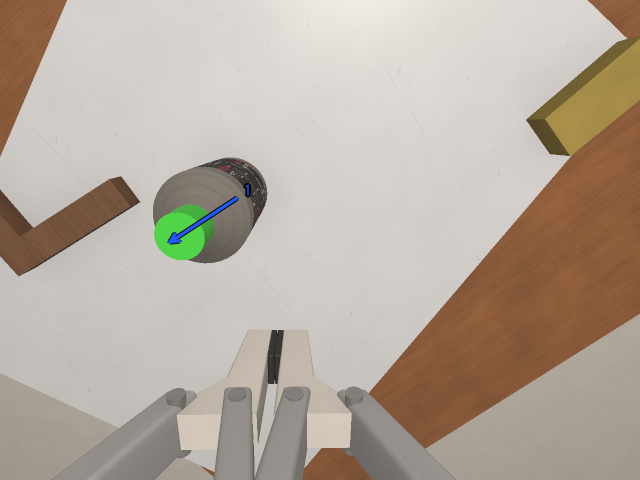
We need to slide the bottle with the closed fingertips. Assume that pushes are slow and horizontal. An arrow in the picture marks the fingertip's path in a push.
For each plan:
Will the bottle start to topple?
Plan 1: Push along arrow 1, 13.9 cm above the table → Yes.
